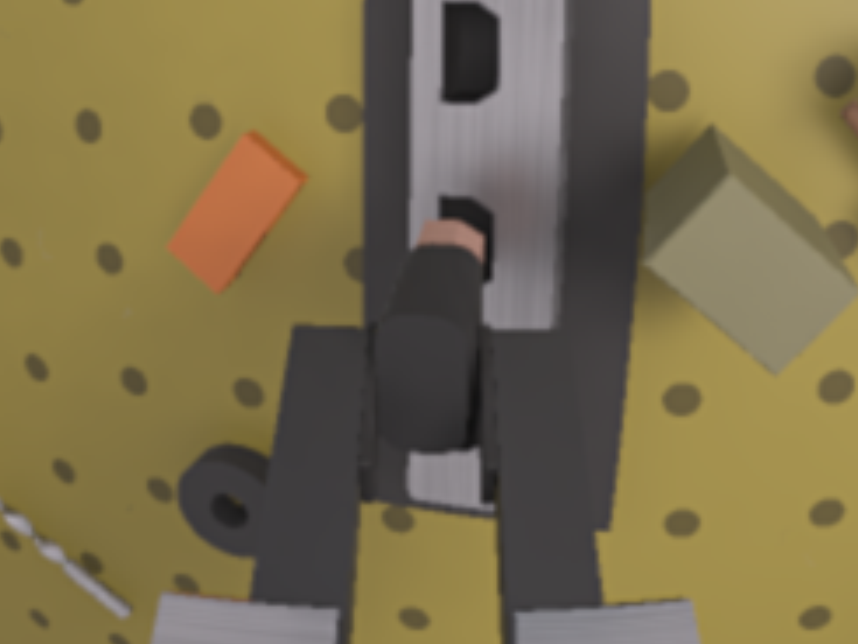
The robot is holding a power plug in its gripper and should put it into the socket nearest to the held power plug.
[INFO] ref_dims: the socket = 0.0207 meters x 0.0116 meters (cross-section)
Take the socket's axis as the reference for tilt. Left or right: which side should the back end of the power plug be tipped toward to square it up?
Left

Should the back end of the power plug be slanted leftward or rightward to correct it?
It should be slanted leftward.

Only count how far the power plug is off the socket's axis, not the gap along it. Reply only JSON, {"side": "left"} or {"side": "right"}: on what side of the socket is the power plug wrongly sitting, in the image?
{"side": "right"}

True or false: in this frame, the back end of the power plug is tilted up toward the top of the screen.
False

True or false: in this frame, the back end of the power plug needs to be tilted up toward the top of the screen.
True
